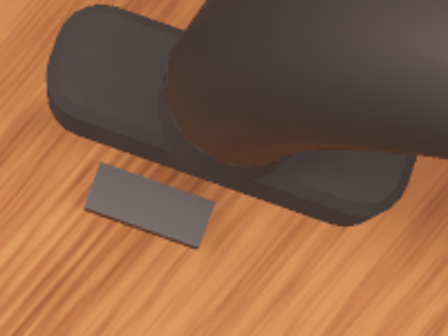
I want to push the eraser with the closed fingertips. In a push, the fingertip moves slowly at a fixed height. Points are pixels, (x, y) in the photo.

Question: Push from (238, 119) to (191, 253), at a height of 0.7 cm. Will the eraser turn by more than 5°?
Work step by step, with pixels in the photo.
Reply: In the photo, it goes mostly down.
The center of mass is at (148, 206).
The push's line passes right of the center of mass.
Pushing down, right of the center of mass, turns it clockwise.
Answer: Yes.
